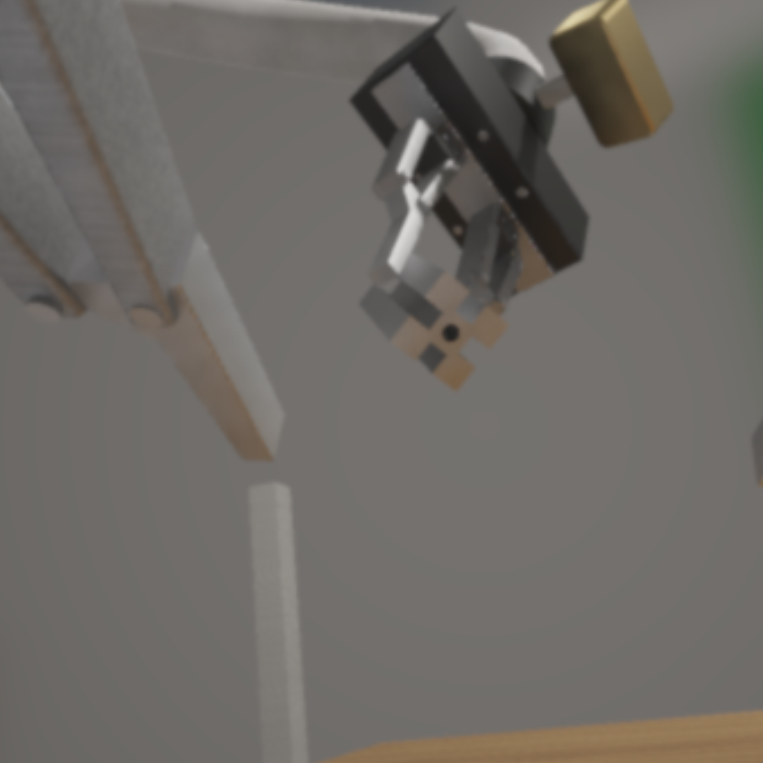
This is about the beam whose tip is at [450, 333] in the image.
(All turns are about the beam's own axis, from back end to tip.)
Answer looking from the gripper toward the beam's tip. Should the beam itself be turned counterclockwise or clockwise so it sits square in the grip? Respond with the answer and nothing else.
Counterclockwise
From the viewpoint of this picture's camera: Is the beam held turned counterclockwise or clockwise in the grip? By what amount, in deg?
11° counterclockwise
